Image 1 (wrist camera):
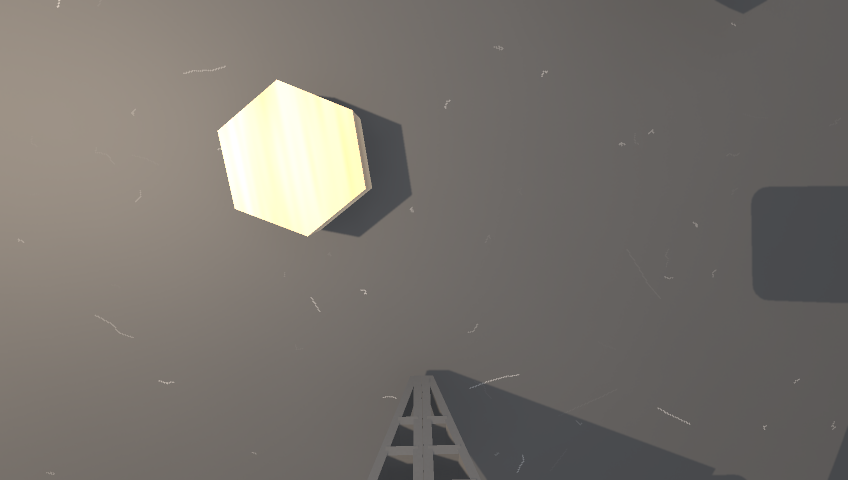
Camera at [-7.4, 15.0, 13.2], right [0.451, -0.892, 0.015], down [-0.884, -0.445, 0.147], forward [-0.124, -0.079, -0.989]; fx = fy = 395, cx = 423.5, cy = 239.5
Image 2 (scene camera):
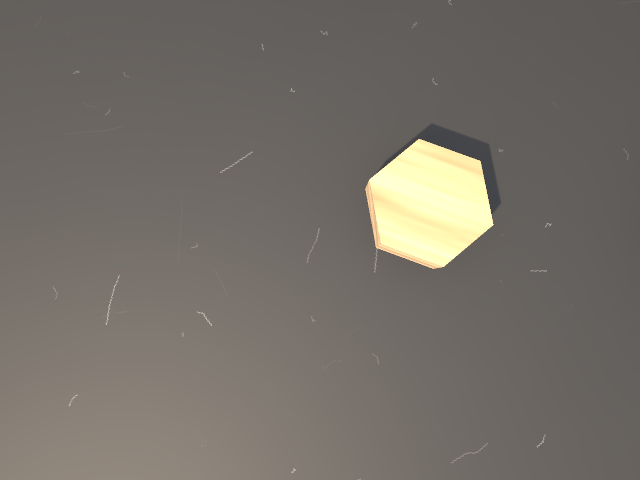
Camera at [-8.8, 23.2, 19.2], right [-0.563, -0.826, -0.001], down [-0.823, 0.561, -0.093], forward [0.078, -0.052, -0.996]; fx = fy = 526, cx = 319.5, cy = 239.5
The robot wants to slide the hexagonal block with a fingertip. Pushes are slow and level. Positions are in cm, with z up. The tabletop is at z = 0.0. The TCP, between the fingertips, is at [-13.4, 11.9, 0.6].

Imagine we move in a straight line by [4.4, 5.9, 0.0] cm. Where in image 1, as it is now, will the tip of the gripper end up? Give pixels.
[316, 186]

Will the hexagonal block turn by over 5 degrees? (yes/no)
no
